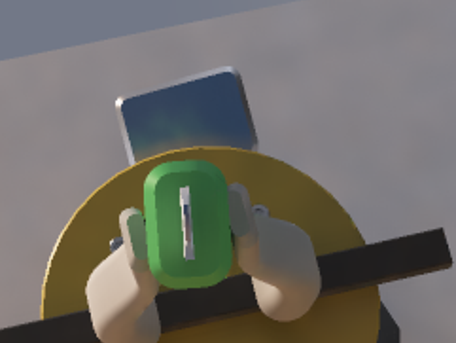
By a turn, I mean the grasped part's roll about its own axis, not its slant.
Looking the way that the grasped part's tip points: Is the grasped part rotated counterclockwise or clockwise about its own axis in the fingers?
counterclockwise
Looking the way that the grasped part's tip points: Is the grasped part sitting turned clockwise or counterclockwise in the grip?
counterclockwise
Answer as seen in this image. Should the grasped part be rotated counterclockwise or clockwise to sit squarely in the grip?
counterclockwise
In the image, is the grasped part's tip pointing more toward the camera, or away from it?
toward
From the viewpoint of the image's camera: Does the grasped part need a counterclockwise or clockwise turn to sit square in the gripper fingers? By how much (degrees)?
9° counterclockwise
